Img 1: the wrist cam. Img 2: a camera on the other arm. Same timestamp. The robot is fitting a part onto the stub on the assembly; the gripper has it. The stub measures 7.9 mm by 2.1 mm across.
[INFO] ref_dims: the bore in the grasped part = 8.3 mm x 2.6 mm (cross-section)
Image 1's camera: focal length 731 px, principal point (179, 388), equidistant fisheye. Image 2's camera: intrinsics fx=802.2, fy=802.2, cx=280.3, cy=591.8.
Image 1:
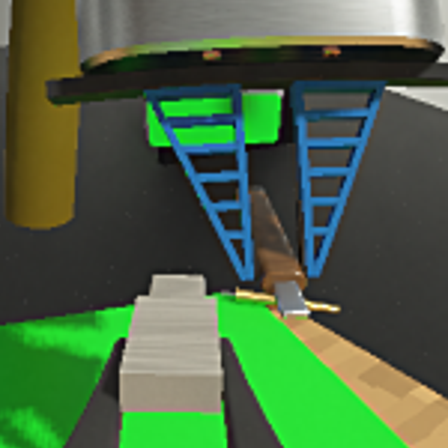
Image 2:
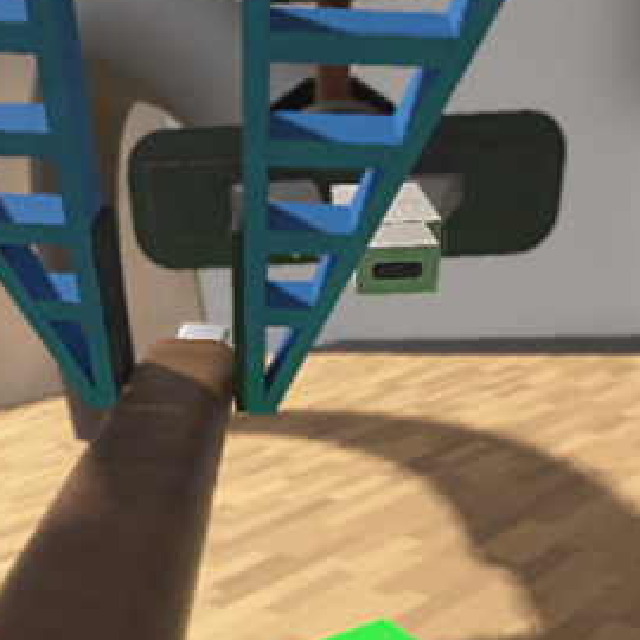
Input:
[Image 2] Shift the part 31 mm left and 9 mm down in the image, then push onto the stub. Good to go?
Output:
No. Tilt the part's back end 5° down in the image, pivoting on its leading end. Roll it 4° counterclockwise, as seen from its back end. Then make that move, and slide it straight on.
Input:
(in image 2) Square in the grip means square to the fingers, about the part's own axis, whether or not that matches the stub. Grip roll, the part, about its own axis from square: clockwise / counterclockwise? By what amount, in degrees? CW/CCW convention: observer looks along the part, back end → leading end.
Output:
0°
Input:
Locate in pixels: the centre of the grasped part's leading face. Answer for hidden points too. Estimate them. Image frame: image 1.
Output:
(178, 288)
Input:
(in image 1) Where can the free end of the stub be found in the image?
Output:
(295, 315)
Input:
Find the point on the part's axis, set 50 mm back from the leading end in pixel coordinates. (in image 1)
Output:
(172, 365)
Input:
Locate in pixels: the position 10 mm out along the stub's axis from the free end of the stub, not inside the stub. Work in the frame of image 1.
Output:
(301, 331)
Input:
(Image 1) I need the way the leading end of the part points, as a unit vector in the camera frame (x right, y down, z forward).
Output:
[0.02, -0.43, 0.90]
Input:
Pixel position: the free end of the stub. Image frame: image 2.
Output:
(206, 329)
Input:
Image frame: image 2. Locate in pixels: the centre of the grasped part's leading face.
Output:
(397, 270)
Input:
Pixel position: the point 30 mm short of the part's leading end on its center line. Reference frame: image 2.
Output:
(383, 232)
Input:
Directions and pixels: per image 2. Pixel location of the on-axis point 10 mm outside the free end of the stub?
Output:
(211, 317)
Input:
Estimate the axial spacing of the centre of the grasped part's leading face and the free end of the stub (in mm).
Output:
1 mm
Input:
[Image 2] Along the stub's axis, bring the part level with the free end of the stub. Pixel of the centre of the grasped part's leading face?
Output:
(397, 271)
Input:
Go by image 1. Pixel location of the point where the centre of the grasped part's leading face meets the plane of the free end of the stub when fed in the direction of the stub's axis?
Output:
(178, 288)
